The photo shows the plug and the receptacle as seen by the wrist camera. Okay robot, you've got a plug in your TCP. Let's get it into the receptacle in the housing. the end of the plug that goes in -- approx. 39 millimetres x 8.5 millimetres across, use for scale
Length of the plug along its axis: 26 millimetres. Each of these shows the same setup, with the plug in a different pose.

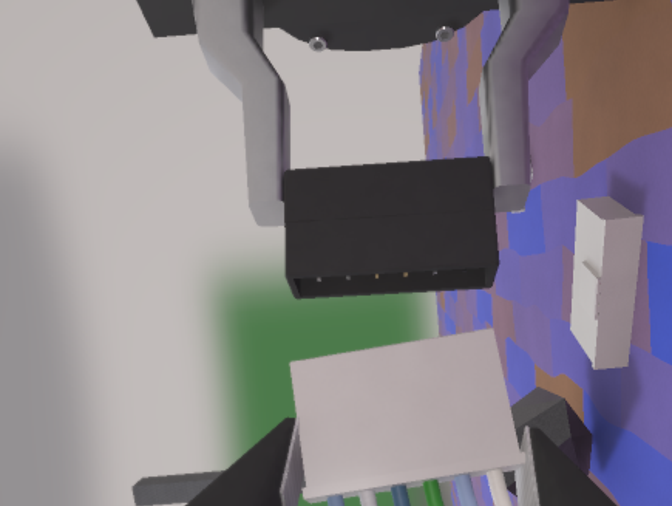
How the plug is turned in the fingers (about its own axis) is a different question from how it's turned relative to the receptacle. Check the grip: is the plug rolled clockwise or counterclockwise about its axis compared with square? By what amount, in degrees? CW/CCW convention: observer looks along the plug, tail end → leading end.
0°
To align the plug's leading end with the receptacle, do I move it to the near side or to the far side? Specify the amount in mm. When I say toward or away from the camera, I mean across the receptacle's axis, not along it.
3 mm to the far side
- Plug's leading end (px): [391, 351]
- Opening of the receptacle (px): [391, 282]

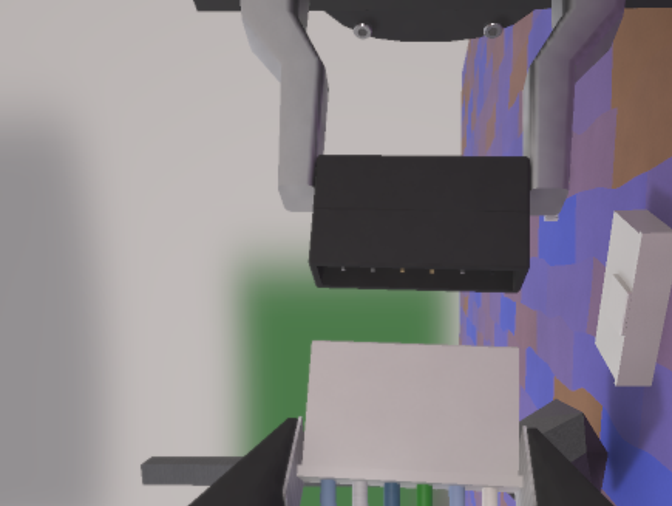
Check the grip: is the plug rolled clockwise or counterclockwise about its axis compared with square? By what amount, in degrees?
0°
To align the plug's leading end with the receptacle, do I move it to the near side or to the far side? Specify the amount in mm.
0 mm
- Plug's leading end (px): [413, 350]
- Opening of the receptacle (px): [416, 278]

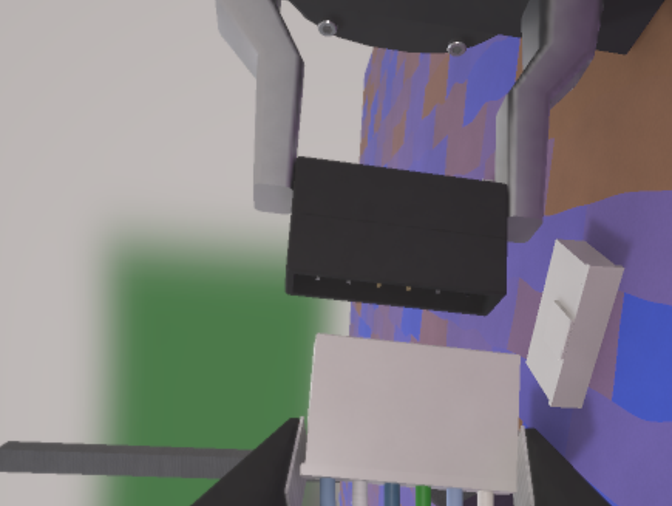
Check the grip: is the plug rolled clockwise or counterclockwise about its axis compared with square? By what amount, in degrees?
11° clockwise
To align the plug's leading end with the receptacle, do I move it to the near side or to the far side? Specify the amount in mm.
1 mm to the near side
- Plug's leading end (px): [415, 349]
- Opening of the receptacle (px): [393, 294]

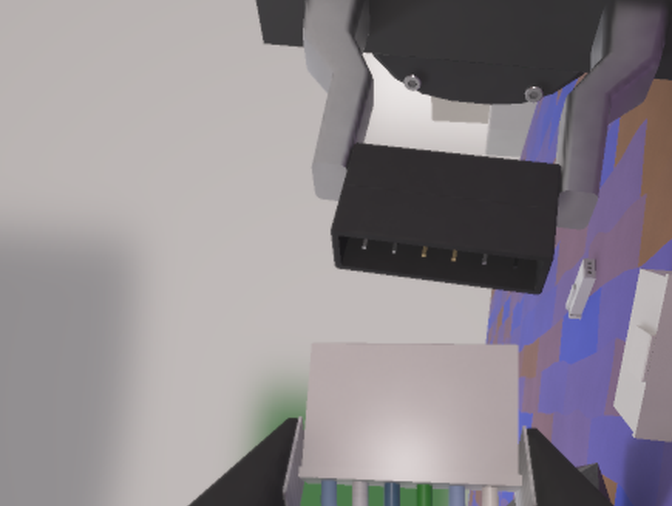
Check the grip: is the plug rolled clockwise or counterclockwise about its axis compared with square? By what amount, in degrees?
4° counterclockwise
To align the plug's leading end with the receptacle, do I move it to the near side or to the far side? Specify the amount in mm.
7 mm to the near side
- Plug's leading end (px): [413, 350]
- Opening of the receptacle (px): [437, 263]

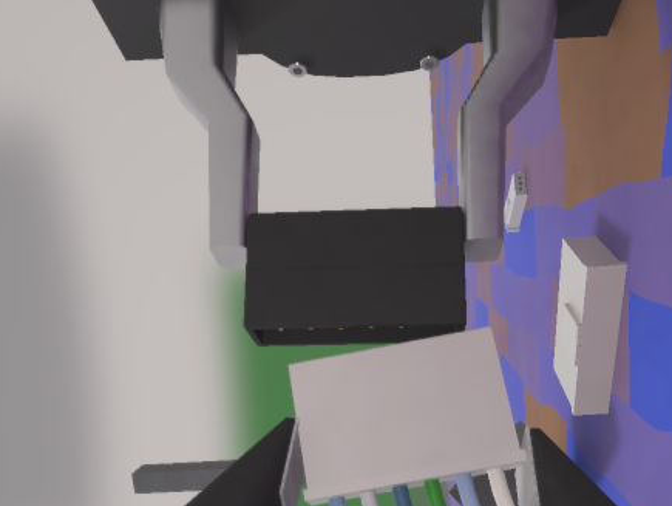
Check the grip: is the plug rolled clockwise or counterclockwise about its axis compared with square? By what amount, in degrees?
0°
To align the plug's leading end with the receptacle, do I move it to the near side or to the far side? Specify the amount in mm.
0 mm
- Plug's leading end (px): [389, 351]
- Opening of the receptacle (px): [355, 335]

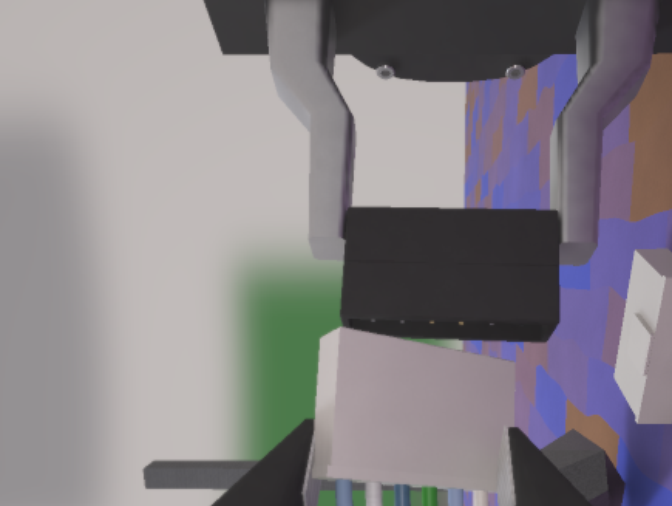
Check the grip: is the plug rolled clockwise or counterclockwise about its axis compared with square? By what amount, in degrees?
31° clockwise
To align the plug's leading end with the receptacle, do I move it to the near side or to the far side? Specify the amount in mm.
5 mm to the far side
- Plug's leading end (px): [421, 349]
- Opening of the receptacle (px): [446, 329]

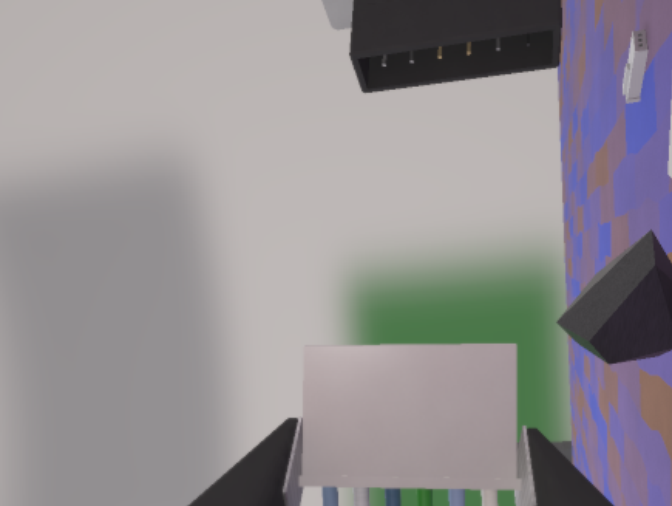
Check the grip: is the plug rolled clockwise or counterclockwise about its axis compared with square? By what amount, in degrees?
2° counterclockwise
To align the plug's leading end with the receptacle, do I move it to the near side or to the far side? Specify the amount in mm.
1 mm to the near side
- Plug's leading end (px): [409, 347]
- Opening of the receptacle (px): [454, 61]

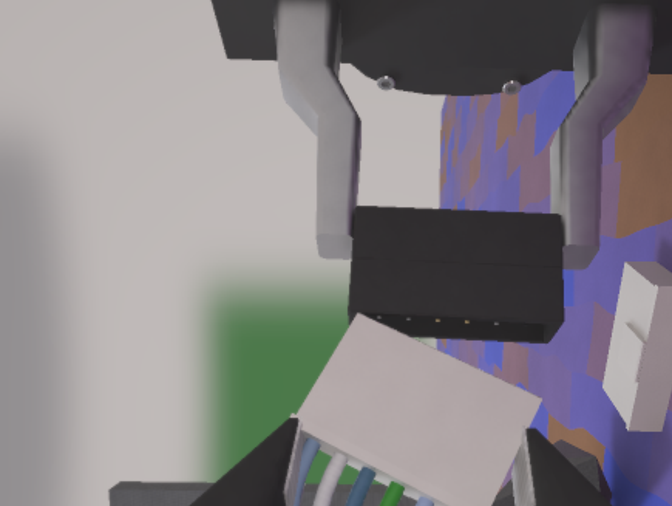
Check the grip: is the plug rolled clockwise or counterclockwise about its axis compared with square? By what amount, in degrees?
1° clockwise
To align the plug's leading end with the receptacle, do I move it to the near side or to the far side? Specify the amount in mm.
3 mm to the far side
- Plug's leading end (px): [446, 362]
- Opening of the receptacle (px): [452, 328]
